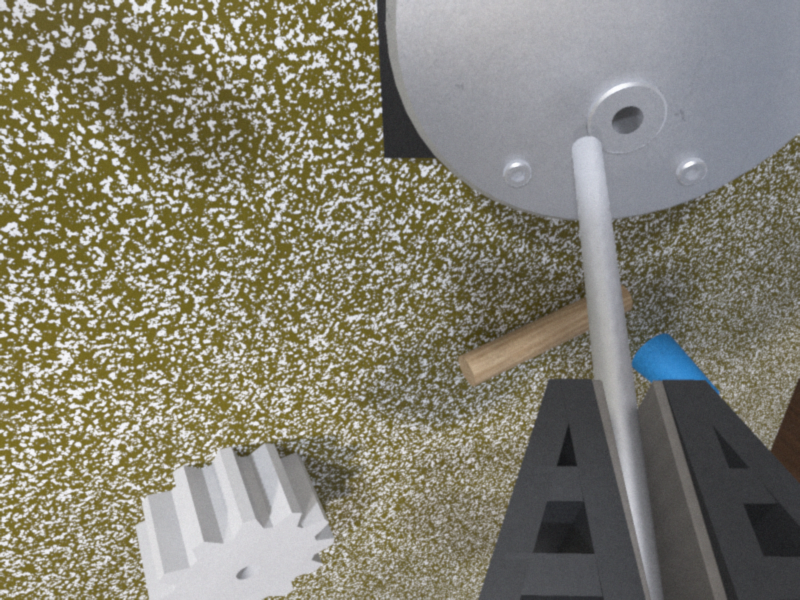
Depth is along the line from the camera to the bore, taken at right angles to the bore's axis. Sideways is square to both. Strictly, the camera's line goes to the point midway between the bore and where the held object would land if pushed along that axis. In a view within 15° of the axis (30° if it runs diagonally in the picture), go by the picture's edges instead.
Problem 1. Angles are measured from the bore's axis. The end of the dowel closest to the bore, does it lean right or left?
It leans right.

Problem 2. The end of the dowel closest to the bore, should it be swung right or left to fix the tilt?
It should be swung left.

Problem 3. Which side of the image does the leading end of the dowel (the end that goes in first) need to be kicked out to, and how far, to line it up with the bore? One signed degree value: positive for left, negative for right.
9°

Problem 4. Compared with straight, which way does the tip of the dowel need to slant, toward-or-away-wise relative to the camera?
Away from the camera

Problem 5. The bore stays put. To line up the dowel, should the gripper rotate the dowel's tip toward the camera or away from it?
Rotate the tip 7° away from the camera.

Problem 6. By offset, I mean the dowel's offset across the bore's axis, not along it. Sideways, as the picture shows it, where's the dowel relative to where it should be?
Too far left
